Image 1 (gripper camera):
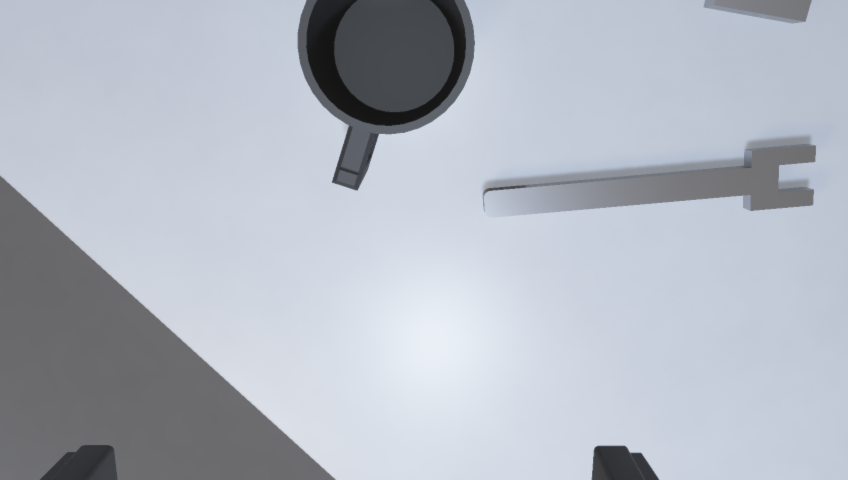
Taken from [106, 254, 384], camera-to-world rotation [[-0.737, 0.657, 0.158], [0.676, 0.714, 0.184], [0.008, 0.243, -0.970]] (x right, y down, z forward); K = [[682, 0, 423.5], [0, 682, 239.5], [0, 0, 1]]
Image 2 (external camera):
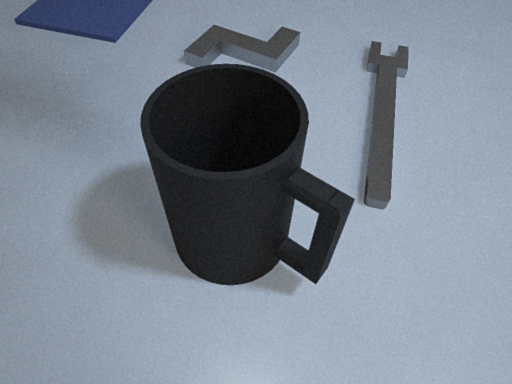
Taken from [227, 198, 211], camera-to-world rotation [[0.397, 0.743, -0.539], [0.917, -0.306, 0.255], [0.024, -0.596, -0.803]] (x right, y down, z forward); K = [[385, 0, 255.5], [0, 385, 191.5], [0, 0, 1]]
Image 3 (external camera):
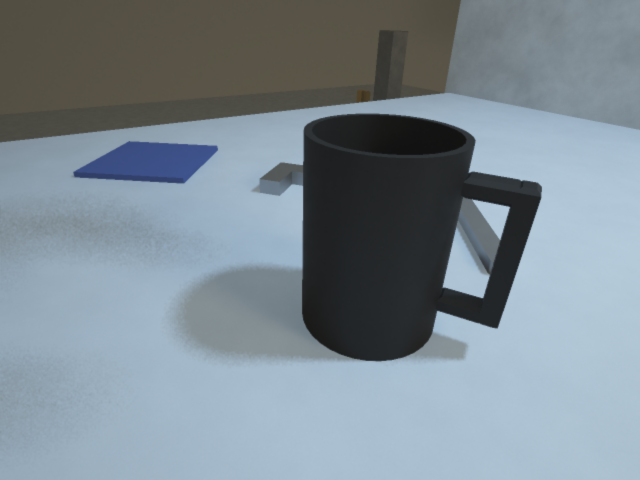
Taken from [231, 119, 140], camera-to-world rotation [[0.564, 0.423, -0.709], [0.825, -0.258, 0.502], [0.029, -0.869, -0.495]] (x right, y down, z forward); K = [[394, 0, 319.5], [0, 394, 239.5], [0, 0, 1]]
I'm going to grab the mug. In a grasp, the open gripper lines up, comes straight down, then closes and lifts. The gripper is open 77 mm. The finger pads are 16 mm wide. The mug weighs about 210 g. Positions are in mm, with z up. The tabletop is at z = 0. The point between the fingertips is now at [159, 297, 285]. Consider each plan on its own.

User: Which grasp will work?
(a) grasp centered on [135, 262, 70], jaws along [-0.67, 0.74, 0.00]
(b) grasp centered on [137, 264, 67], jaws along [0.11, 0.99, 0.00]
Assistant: (a)

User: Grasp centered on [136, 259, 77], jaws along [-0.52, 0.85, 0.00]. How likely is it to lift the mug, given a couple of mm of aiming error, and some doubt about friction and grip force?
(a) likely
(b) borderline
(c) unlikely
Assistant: a

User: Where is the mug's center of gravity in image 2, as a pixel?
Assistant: [238, 197]

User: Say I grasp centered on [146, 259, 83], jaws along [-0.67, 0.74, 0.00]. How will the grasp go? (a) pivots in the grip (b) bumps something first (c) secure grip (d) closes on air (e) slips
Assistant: c

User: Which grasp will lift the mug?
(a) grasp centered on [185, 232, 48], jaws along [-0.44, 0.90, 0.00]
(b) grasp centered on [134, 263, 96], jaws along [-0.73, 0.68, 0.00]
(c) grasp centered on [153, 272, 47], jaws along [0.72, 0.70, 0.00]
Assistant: (c)

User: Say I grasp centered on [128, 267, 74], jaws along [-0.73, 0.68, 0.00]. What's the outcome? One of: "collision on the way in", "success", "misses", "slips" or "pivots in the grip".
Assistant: success

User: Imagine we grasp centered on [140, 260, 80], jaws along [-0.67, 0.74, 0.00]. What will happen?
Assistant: It's held firmly, and lifts cleanly.
